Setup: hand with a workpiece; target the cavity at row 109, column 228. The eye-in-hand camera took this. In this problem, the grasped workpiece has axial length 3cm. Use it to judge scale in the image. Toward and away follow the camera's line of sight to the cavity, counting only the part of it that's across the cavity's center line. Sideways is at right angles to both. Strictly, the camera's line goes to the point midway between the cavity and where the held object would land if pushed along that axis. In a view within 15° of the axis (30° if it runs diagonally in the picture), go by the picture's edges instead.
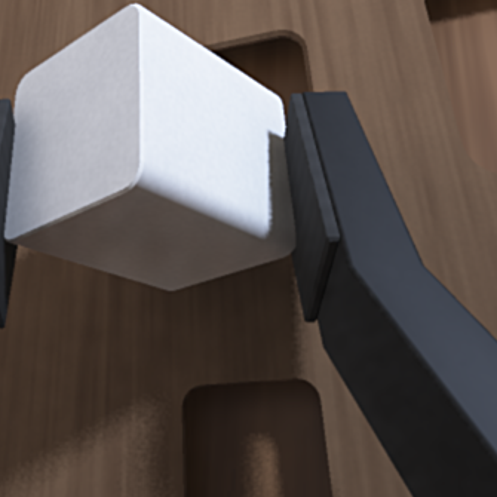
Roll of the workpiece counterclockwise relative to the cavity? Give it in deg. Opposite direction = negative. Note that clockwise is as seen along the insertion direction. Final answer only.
1
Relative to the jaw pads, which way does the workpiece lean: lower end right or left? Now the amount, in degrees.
right, 44°
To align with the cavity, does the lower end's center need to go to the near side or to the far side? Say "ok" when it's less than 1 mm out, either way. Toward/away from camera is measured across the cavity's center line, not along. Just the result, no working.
far side
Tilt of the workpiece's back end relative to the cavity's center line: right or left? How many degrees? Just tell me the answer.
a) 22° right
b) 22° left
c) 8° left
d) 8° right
b
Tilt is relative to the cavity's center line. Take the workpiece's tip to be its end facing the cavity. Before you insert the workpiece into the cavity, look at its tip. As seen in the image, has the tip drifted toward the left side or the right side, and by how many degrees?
The right side, 22 degrees
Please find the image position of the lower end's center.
(220, 193)
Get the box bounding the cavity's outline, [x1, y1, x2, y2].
[152, 28, 319, 195]
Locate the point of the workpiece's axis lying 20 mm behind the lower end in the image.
(127, 149)
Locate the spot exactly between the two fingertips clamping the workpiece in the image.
(151, 140)
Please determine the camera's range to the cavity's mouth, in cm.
12.5 cm
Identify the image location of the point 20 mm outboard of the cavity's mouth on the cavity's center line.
(196, 47)
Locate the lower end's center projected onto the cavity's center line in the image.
(213, 80)
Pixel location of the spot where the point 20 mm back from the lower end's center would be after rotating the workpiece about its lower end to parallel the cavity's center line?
(181, 133)
